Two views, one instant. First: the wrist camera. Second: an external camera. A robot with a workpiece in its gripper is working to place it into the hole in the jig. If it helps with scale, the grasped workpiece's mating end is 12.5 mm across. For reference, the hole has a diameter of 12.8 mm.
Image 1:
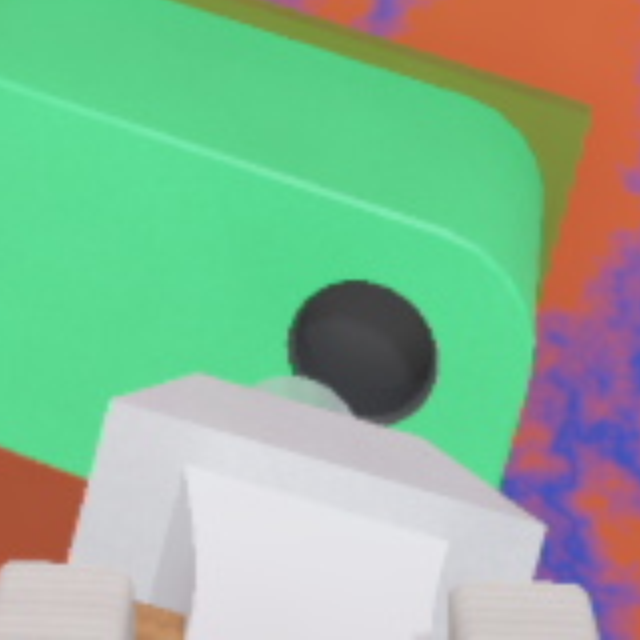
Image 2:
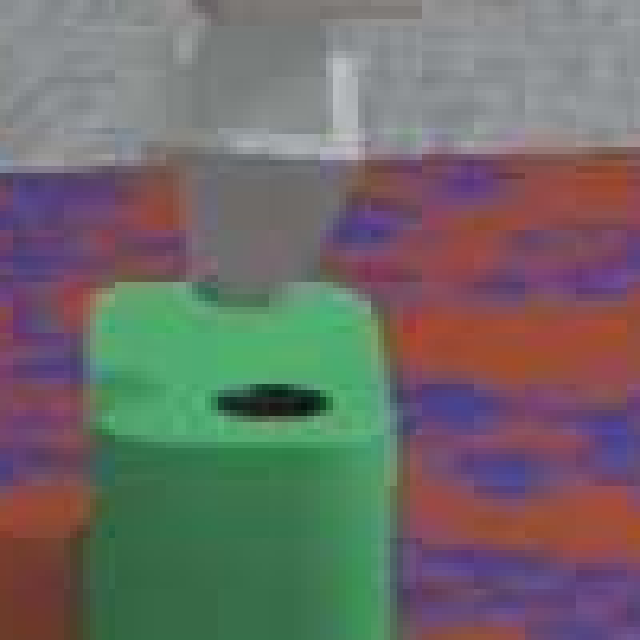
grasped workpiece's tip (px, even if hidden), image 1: (289, 443)

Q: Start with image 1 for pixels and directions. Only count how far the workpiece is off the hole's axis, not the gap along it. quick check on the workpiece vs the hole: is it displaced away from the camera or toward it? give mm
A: away from the camera, 3.3 mm

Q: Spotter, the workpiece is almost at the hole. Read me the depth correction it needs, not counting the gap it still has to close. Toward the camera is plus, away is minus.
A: +3.3 mm

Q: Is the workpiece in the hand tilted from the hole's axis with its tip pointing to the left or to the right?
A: left
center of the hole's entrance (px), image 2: (271, 402)

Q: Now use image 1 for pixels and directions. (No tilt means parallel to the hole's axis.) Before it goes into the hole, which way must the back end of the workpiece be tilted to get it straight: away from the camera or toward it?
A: The back end must be tilted 5° away from the camera.

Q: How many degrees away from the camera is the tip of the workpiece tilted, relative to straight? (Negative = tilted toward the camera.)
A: 5°
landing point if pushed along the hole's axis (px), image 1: (309, 371)
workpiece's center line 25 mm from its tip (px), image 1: (289, 609)
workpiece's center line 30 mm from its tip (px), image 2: (265, 53)
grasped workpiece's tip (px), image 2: (241, 290)
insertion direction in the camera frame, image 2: [0.02, 0.97, 0.22]
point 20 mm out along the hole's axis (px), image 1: (335, 473)
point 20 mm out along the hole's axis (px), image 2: (272, 238)

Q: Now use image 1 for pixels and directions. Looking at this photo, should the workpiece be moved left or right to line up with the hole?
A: It should be moved right.
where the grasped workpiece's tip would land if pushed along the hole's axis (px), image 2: (241, 391)
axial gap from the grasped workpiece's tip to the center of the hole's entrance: 12.4 mm
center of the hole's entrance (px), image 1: (362, 354)

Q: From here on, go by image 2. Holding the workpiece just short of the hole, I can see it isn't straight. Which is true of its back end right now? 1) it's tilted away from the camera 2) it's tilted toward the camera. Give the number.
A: 2
